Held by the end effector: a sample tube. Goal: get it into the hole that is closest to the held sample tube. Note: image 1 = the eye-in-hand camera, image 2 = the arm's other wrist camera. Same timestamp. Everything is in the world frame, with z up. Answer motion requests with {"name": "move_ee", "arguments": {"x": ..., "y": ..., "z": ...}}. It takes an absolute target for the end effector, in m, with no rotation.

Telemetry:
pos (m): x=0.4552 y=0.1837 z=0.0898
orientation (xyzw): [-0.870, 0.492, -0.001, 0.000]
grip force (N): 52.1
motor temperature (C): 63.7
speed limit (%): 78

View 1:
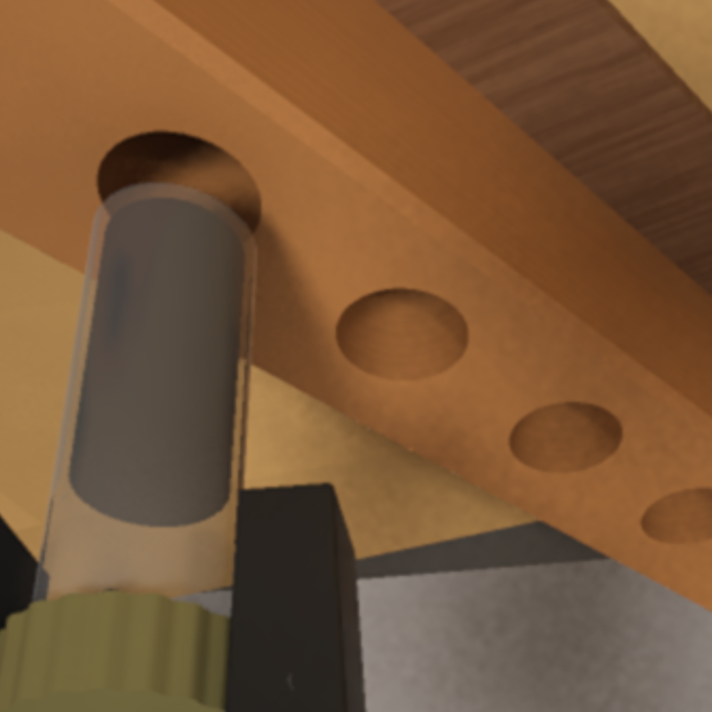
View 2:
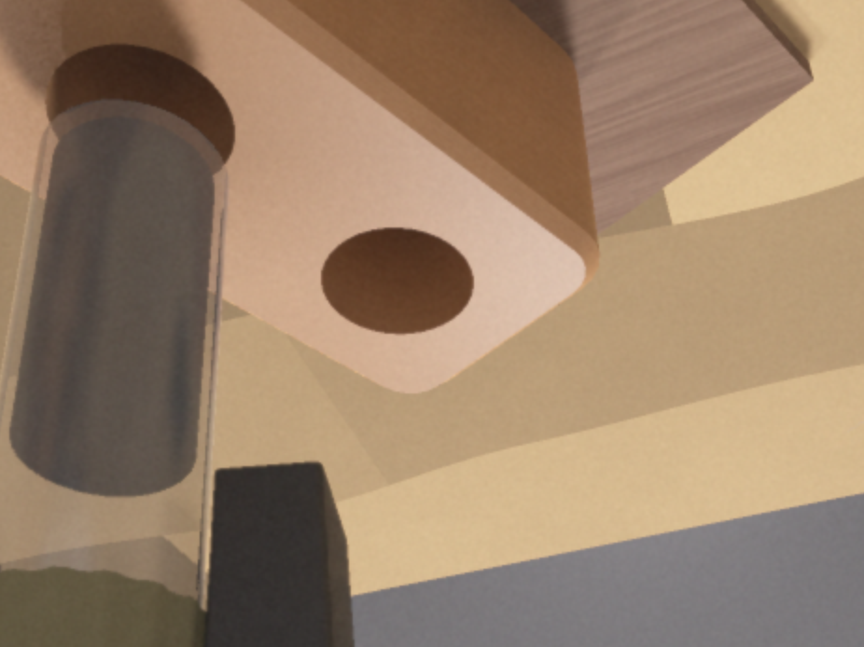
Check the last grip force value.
52.1 N

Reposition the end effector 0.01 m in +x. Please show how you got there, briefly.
Now at x=0.4552 y=0.1837 z=0.0898
Move by x=0.0100 y=0.0000 z=0.0000
x: 0.4552 + 0.0100 = 0.4652
y: 0.1837 + 0.0000 = 0.1837
z: 0.0898 + 0.0000 = 0.0898
Answer: {"name": "move_ee", "arguments": {"x": 0.4652, "y": 0.1837, "z": 0.0898}}
